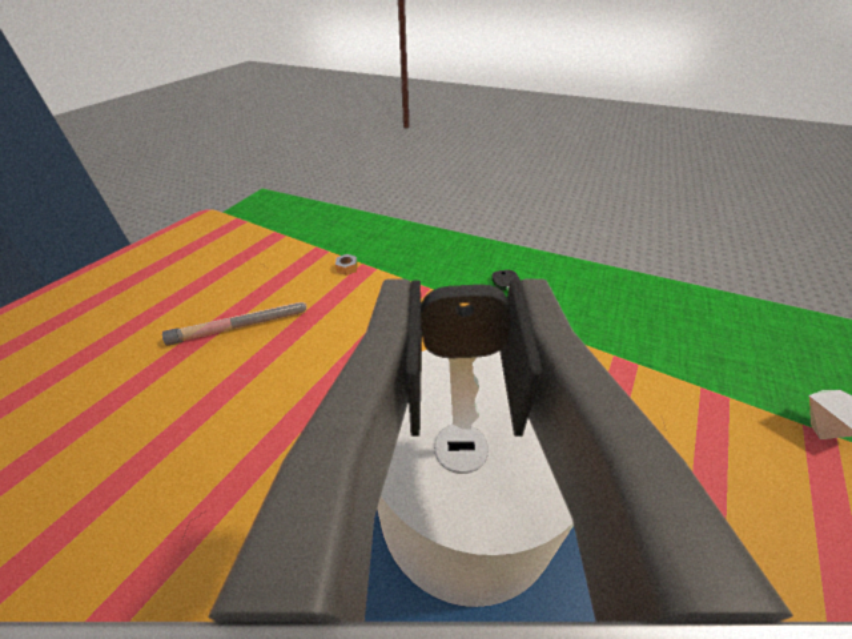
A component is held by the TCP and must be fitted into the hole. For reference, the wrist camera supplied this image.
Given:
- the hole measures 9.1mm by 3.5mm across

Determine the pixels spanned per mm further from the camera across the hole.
2.8
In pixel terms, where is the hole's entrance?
[461, 446]
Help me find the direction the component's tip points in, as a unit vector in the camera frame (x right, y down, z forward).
[0.07, 0.73, 0.68]
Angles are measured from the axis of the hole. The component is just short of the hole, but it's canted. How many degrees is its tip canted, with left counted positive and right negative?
-4°
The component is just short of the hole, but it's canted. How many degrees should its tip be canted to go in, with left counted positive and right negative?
+4°
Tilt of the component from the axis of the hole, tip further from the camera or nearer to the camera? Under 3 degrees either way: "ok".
ok
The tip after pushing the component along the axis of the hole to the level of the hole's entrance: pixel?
[464, 448]
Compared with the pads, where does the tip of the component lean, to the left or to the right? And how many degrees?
4 degrees right
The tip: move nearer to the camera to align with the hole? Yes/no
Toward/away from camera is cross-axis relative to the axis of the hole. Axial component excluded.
no
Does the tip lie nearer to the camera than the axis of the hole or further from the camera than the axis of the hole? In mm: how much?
1 mm nearer
